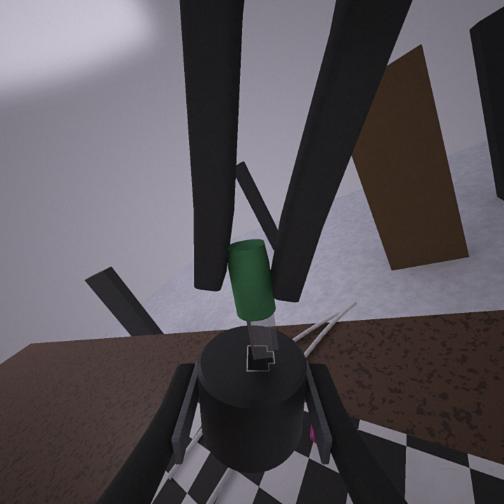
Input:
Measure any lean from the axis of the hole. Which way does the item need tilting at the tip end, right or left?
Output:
Left
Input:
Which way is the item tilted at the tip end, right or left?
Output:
Right
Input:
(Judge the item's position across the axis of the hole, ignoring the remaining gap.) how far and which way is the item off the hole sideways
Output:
2 mm right
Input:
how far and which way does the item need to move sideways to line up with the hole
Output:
2 mm left
